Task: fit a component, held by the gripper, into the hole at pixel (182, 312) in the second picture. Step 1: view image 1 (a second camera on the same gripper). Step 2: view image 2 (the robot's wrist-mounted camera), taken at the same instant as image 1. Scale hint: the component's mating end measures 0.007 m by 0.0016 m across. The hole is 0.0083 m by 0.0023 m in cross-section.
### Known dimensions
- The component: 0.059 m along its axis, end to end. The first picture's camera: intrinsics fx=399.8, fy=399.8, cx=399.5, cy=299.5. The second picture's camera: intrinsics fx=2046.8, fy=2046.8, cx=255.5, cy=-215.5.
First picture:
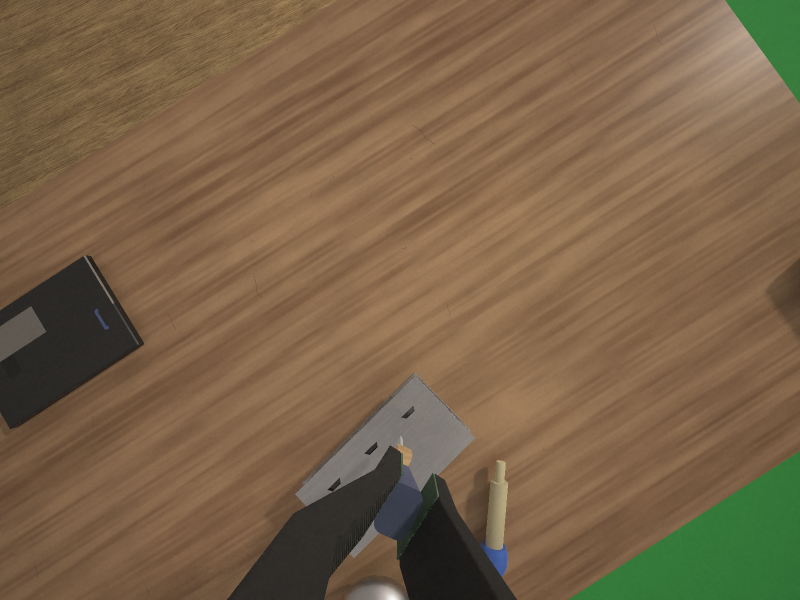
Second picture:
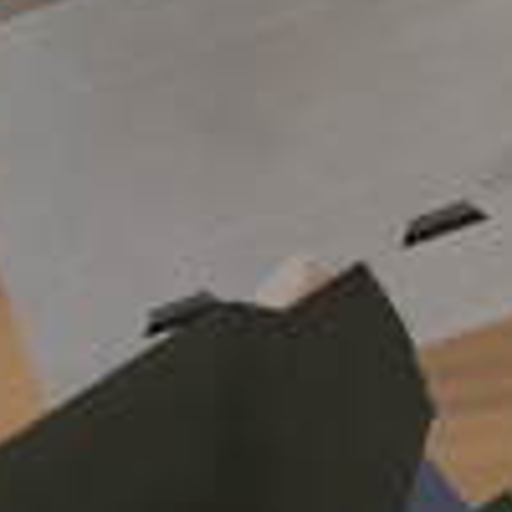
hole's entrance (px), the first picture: (408, 413)
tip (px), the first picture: (398, 442)
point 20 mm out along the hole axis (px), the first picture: (408, 423)
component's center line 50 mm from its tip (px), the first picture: (398, 497)
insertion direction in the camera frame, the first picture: [0.02, 0.05, 1.00]
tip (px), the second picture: (283, 277)
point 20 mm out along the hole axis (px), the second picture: (181, 400)
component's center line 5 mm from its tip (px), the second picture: (285, 294)
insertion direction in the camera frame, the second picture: [-0.03, -0.10, 0.99]
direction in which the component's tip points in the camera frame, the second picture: [-0.03, -0.04, 1.00]
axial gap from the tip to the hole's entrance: 12.5 mm
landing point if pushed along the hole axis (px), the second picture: (276, 230)
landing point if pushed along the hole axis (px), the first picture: (399, 434)
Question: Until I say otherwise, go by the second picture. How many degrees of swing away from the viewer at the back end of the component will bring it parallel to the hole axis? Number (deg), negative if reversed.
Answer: 3
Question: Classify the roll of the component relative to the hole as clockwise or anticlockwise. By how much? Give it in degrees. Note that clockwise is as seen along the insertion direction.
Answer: anticlockwise, 22°
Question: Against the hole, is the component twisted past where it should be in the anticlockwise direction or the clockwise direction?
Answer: anticlockwise
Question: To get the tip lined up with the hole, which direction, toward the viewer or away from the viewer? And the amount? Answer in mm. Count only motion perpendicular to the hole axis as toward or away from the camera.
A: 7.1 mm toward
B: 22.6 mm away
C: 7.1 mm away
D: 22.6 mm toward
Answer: C
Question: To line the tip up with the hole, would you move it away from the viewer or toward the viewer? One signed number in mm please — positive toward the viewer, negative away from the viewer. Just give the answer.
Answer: -7.1
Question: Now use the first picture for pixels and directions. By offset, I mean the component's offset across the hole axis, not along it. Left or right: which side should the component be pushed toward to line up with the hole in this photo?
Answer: right
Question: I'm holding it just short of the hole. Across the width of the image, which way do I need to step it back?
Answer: To the right.
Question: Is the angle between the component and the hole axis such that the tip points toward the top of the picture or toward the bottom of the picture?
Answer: up
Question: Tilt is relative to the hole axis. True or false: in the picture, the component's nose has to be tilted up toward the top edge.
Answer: False
